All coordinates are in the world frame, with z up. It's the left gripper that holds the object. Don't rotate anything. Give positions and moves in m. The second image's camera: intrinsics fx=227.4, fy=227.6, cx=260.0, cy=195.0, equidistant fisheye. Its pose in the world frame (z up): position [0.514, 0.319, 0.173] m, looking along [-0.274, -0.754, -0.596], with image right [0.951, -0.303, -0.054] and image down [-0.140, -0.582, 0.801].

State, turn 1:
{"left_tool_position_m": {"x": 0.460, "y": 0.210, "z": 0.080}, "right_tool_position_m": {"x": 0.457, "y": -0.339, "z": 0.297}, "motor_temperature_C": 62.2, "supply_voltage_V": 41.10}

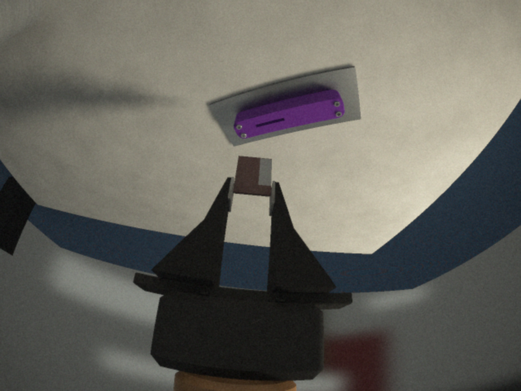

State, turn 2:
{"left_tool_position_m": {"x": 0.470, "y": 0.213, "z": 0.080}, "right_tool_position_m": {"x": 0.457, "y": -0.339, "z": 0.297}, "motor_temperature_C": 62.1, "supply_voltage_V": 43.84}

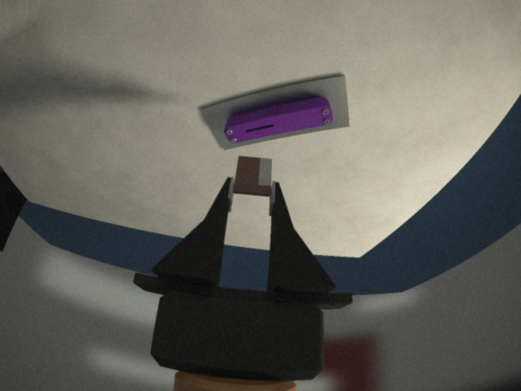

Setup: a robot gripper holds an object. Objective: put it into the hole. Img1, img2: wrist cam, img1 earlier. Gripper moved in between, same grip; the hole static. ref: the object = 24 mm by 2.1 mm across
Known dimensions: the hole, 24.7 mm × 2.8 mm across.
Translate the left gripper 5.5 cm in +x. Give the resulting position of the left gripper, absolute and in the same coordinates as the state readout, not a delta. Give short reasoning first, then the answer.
Now at {"x": 0.470, "y": 0.213, "z": 0.080}
Move by {"x": 0.055, "y": 0.000, "z": 0.000}
x: 0.470 + 0.055 = 0.525
y: 0.213 + 0.000 = 0.213
z: 0.080 + 0.000 = 0.080
Answer: {"x": 0.525, "y": 0.213, "z": 0.080}

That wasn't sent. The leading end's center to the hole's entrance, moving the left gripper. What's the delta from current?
{"x": 0.001, "y": -0.001, "z": -0.037}
